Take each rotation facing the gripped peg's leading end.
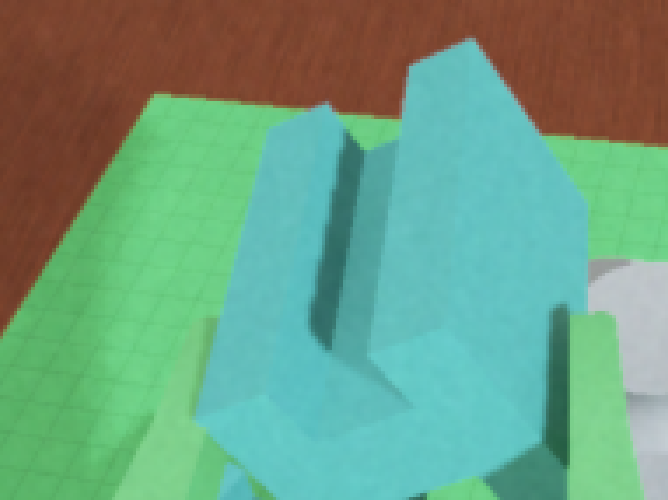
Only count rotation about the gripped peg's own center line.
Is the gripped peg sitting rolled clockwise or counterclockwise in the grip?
clockwise
